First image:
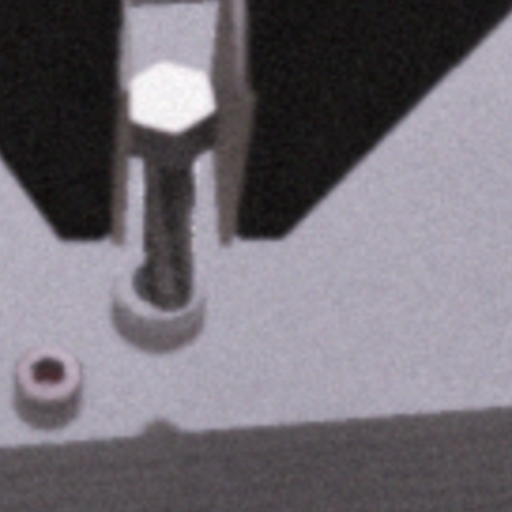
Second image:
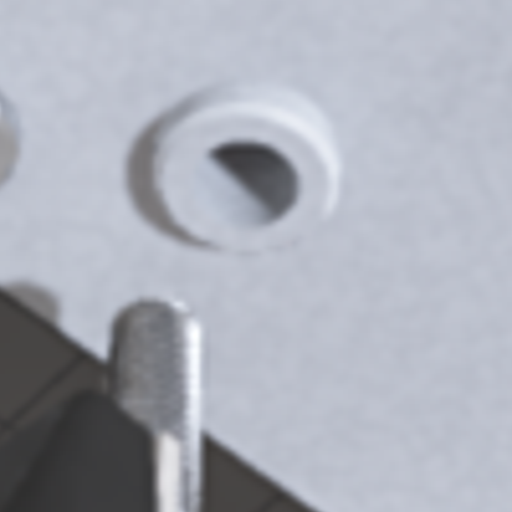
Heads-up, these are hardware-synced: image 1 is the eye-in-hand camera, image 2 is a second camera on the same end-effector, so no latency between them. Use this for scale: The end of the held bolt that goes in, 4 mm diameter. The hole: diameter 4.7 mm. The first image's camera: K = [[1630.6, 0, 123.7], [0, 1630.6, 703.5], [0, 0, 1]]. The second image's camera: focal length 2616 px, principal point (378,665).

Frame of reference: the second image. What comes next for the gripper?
Swing the held bolt's rear end 6 degrees away from the camera, pivoting on its leading end. Move the held bolt 3.3 mm right and 3.9 mm towards the camera. Then push it straight in.
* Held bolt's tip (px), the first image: (169,294)
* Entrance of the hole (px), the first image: (159,282)
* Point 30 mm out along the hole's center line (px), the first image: (185,8)
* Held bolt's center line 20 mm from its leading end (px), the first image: (169,97)
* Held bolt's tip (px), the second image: (156,332)
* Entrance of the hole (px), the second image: (245,185)
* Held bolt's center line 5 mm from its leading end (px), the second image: (152,401)
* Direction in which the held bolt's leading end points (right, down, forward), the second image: [-0.03, -0.67, 0.74]
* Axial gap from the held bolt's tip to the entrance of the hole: 5.5 mm
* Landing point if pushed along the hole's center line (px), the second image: (163,249)
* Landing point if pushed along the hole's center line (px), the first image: (165,334)
